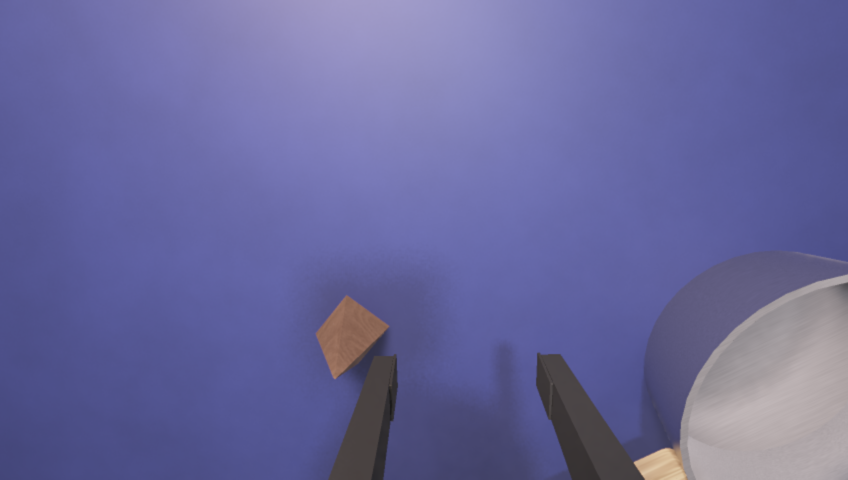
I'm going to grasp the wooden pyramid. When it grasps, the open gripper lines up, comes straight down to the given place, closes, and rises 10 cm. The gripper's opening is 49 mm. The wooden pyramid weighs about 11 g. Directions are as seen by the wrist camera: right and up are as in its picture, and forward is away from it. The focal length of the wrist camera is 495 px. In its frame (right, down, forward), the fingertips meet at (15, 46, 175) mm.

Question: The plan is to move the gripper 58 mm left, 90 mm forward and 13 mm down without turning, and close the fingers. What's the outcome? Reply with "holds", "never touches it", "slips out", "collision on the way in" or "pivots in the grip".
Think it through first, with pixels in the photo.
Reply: Open fingertips: (298, 350) and (389, 349)
Their height above the table: 27 mm
Way in: clear.
The fingers overlap it by 26 mm from their tips.
Width at the pads: 21 mm
Once gripped, the pads press on it about 20° from head-on.
Weight: about 11 g
Center of mass: (348, 340), 1 mm horizontally from the middle of where it's gripped
The pads can hold that.
Answer: holds
